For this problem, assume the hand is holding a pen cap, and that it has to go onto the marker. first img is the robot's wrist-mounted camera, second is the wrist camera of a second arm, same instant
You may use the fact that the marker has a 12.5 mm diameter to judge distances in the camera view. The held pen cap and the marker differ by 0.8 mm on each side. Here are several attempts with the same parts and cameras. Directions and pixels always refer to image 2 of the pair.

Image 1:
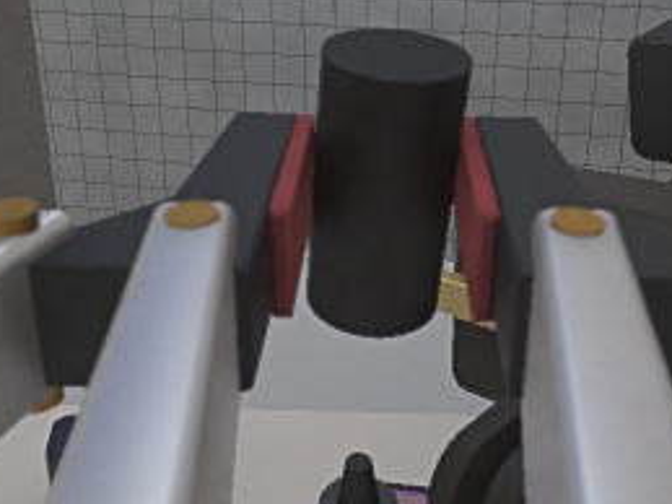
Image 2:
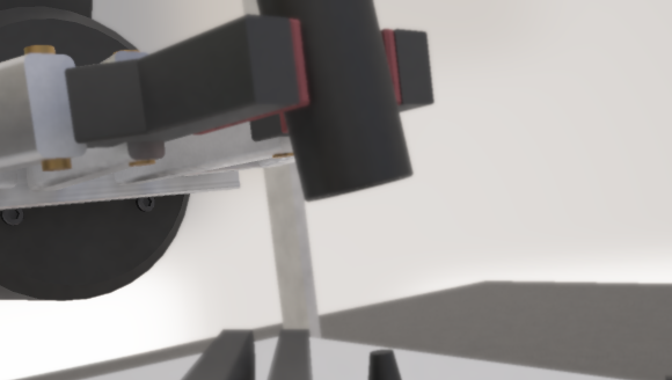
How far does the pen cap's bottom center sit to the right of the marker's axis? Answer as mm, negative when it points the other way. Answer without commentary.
-0.5
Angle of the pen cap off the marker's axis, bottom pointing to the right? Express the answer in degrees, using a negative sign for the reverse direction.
6.8

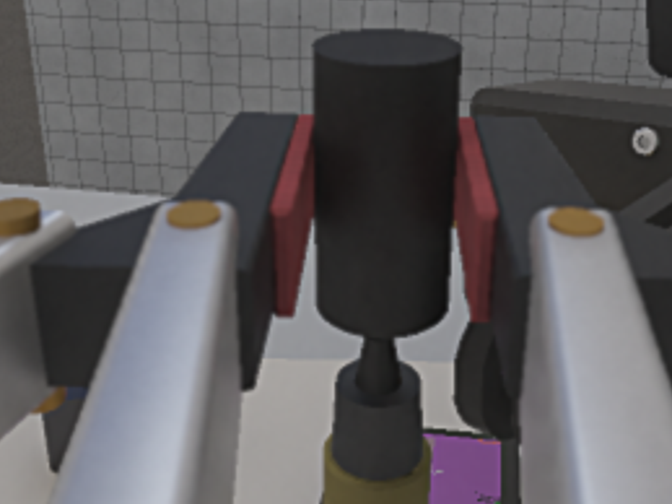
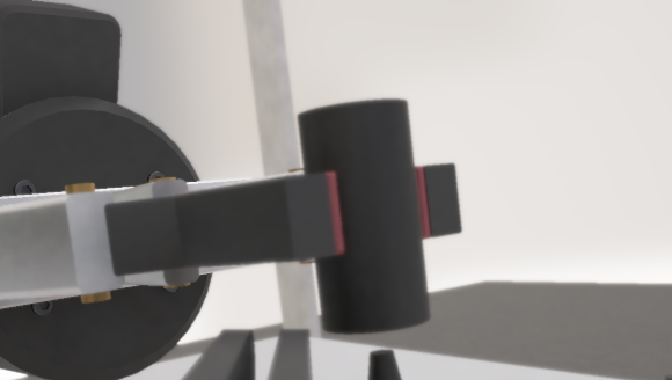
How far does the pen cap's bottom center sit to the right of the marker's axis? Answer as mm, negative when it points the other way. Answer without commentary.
-0.2
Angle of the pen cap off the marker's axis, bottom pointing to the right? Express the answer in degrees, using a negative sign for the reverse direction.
0.0

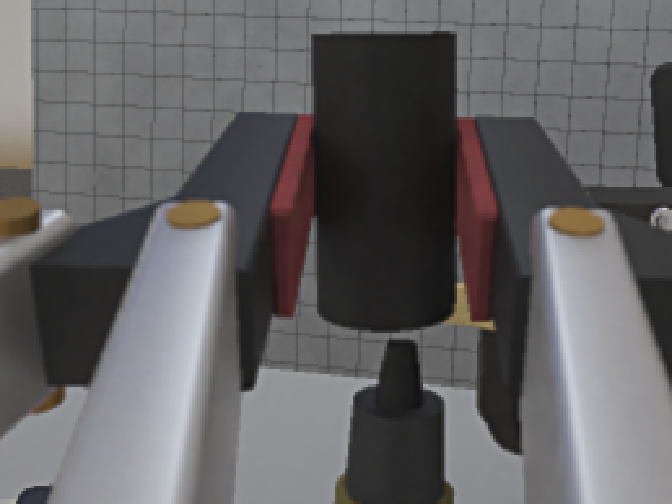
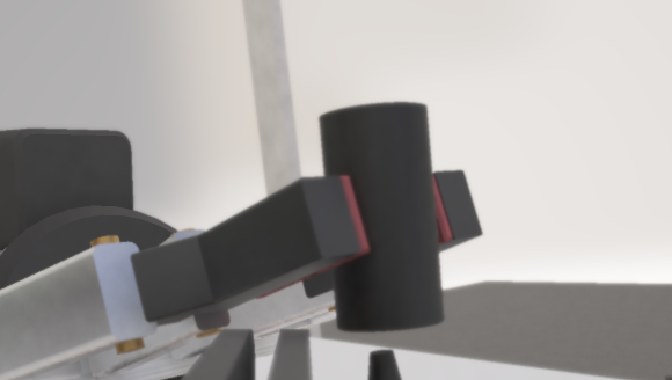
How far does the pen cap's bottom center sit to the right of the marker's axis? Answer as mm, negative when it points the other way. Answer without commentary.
1.9
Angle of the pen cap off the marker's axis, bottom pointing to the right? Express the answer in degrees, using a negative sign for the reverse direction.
-1.6

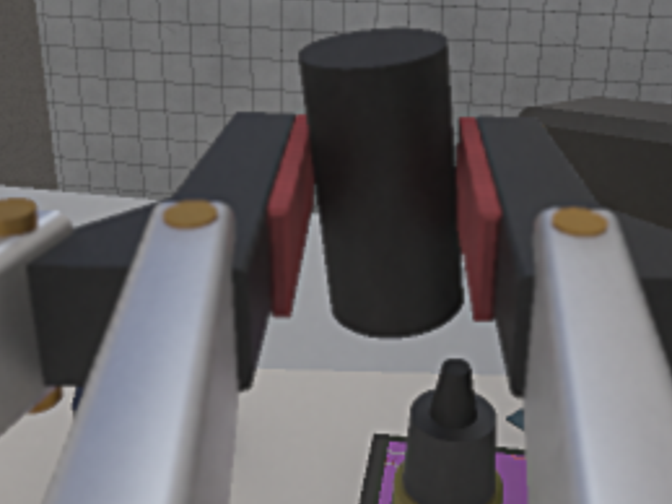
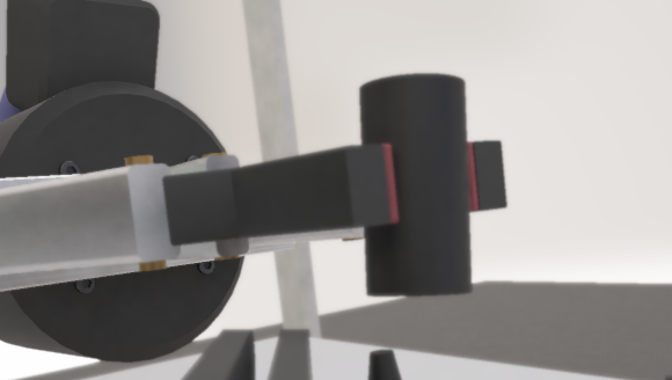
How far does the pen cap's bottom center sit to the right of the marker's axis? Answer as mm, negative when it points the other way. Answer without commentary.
6.9
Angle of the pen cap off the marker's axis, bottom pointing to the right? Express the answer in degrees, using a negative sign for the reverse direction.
-4.4

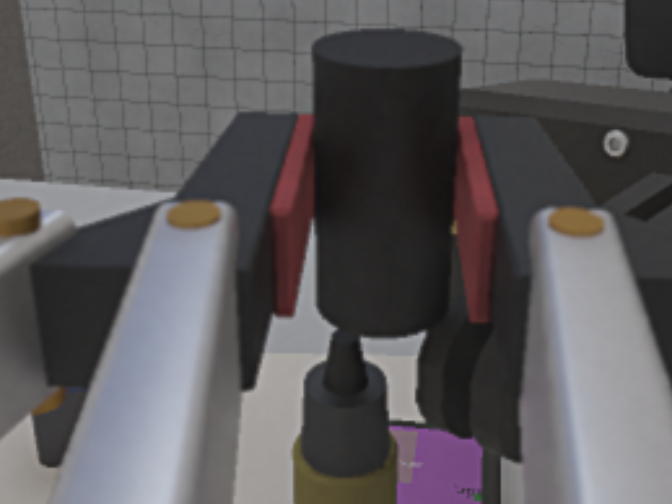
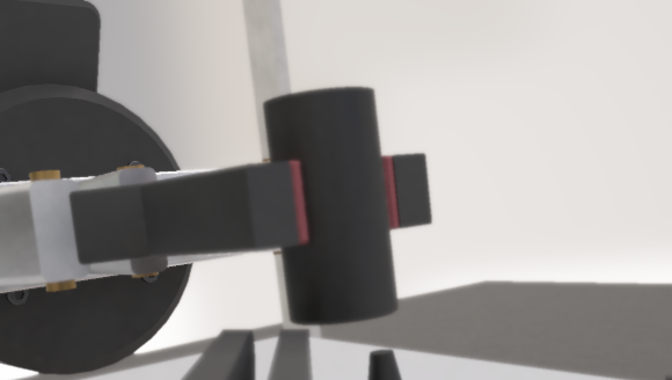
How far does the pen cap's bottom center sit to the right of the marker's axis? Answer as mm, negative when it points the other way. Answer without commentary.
-5.1
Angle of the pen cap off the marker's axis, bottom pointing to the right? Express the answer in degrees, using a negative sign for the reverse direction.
0.0
